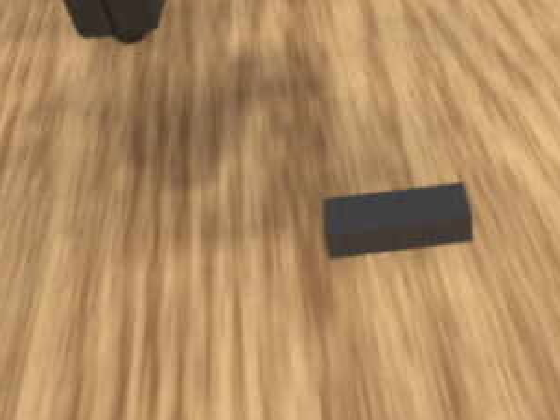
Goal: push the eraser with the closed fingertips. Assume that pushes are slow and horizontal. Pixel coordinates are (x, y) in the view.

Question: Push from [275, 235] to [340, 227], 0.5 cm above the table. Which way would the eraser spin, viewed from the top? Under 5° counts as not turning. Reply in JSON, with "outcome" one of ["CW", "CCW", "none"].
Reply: {"outcome": "none"}
